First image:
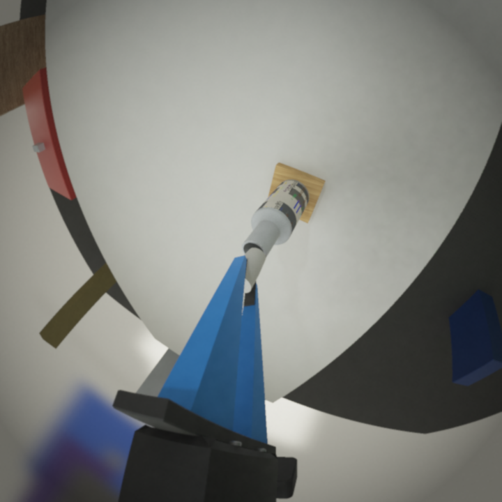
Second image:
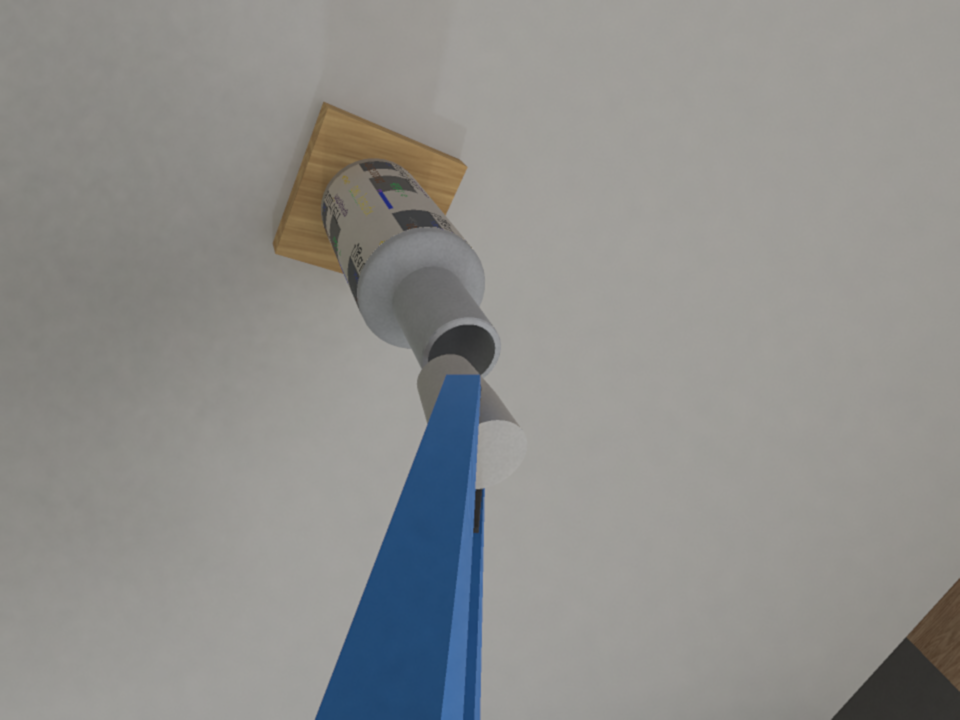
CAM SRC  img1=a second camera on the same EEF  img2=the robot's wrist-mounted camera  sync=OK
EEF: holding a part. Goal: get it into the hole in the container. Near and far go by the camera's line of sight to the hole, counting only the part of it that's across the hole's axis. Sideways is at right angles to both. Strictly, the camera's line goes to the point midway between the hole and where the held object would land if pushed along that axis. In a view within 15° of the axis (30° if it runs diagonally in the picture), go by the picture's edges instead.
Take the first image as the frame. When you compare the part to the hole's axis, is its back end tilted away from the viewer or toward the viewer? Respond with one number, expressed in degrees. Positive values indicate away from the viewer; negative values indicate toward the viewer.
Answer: 0.0

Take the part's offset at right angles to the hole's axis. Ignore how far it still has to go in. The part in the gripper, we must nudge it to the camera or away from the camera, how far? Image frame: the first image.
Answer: Away from the camera, 6.1 mm.

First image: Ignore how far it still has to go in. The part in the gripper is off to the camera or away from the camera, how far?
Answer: To the camera, 6.1 mm.

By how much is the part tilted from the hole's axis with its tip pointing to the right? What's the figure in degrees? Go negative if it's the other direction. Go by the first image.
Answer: 0.0

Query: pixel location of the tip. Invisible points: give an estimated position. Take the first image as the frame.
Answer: (256, 255)

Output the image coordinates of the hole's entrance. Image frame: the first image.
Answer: (253, 252)

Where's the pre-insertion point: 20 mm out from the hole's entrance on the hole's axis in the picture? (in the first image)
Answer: (242, 267)

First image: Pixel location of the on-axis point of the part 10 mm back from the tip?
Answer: (251, 263)

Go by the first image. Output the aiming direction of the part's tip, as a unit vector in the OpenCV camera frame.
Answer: [0.43, -0.61, 0.66]

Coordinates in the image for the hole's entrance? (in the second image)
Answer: (462, 355)

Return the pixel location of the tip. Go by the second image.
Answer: (445, 379)

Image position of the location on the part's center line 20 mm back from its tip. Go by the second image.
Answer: (470, 425)

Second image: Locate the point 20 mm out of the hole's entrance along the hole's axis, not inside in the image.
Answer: (487, 397)

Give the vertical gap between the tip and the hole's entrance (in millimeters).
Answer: 6.4

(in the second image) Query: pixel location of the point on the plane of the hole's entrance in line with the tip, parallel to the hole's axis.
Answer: (438, 366)

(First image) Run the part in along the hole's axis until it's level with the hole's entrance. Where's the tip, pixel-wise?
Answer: (260, 250)
